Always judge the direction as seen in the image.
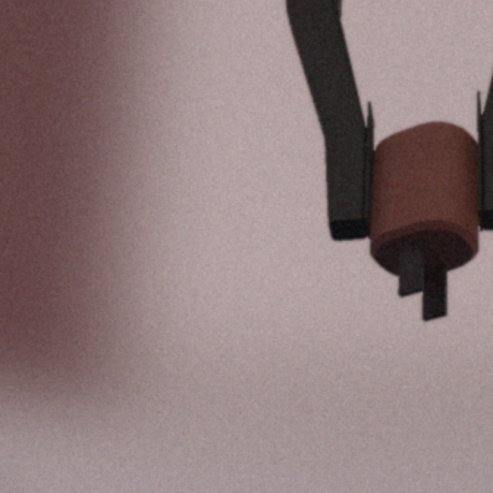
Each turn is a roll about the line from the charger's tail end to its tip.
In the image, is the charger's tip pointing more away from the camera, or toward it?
Toward

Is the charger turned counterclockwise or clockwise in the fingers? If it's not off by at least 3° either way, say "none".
Counterclockwise

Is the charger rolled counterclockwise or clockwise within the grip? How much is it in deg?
23° counterclockwise
